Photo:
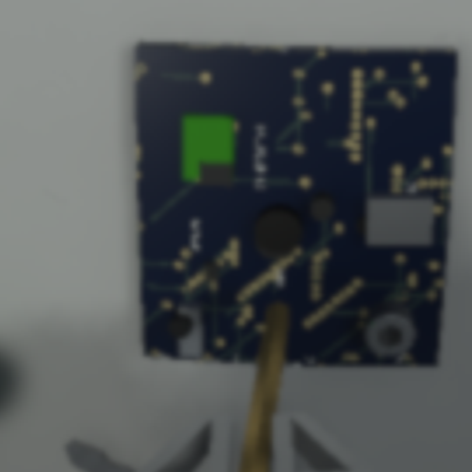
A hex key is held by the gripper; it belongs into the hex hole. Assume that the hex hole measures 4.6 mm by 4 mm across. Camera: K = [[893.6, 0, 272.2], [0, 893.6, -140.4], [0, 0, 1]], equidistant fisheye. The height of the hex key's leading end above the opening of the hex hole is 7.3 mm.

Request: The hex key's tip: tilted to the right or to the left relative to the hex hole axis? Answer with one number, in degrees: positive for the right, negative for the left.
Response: 0
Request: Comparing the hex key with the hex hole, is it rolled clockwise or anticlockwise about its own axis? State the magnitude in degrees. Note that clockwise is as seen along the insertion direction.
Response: Hard to tell from this view: somewhere between 14 degrees clockwise and 28 degrees anticlockwise. A closer look or another angle would help.
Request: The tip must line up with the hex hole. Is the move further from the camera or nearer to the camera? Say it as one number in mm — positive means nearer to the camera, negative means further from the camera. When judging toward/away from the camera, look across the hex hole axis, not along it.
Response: -8.8
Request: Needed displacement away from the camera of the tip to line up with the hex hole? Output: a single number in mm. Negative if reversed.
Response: 8.8
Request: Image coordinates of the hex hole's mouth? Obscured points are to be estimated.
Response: (389, 336)
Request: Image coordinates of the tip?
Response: (278, 311)
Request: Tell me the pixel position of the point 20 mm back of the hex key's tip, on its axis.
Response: (268, 381)
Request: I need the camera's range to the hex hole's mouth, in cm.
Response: 15.0 cm
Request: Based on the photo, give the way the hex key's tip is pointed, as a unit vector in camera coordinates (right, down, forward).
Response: [0.07, 0.01, 1.00]
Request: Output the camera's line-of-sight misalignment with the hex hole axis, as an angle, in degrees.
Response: 30
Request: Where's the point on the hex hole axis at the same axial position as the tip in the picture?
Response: (392, 359)
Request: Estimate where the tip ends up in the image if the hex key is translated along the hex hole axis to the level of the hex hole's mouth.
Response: (280, 290)
